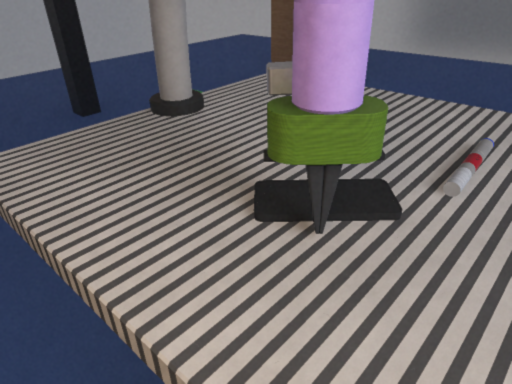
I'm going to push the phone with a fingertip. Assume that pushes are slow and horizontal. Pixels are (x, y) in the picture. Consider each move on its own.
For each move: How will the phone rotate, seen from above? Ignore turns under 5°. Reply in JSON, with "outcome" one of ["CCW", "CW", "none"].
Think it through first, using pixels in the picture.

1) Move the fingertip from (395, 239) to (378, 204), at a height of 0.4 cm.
Center of mass: (323, 198)
Looking along the push, its line passes 5.1 cm right of the center of mass.
Pushing on the right turns it counterclockwise.
Answer: {"outcome": "CCW"}

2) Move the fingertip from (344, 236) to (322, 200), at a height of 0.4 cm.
Center of mass: (323, 198)
Looking along the push, its line passes 0.2 cm left of the center of mass.
That leaves almost no lever to turn it.
Answer: {"outcome": "none"}

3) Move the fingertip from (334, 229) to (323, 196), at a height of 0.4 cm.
Center of mass: (323, 198)
The line of the push goes through the center of mass.
That leaves almost no lever to turn it.
Answer: {"outcome": "none"}

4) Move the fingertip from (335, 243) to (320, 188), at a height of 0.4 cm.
Center of mass: (323, 198)
The line of the push goes through the center of mass.
That leaves almost no lever to turn it.
Answer: {"outcome": "none"}

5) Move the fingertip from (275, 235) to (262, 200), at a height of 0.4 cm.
Center of mass: (323, 198)
Looking along the push, its line passes 6.0 cm left of the center of mass.
Pushing on the left turns it clockwise.
Answer: {"outcome": "CW"}
